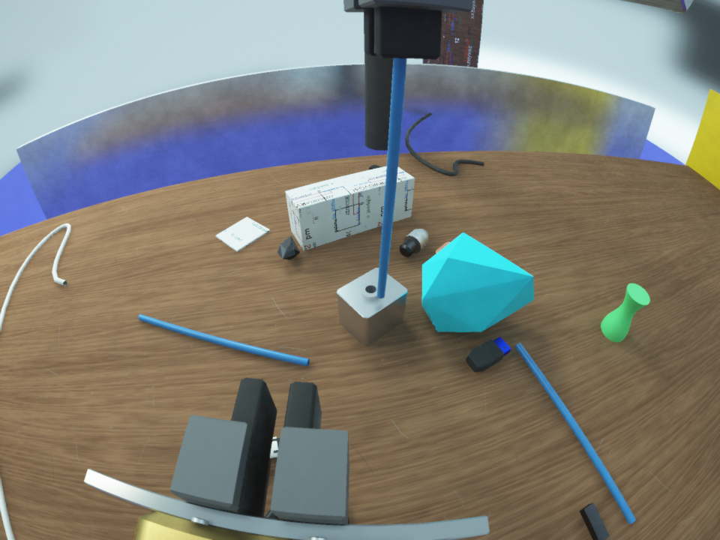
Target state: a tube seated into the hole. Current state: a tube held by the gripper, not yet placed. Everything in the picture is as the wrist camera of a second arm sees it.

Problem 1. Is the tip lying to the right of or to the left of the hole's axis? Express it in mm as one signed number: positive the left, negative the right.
-6.8
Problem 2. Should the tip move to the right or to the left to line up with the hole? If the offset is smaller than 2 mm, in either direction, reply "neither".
Left
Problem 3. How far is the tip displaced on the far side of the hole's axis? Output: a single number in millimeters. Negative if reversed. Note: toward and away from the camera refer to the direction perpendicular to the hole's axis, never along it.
-8.5
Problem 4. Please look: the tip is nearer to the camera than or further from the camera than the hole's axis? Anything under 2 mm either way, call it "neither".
Nearer
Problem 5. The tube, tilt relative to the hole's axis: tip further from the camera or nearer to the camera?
Further
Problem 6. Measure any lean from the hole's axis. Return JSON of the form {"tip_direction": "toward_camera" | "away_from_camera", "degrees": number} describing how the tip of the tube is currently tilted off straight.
{"tip_direction": "away_from_camera", "degrees": 4}
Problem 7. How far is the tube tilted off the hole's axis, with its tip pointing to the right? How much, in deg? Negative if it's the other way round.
-1
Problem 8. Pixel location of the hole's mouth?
[370, 289]
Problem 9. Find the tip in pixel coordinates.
[380, 295]
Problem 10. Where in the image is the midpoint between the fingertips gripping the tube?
[400, 56]
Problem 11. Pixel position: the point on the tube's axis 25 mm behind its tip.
[383, 269]
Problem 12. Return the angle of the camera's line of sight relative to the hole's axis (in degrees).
44
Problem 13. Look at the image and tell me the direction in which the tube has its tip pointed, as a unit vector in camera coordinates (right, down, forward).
[-0.02, 0.69, 0.73]
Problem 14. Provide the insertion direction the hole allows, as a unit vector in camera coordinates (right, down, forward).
[0.00, 0.74, 0.67]
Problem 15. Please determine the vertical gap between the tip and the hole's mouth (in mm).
3.3
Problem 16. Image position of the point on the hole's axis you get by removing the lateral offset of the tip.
[371, 285]
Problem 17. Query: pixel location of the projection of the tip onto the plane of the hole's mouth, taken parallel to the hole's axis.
[380, 298]
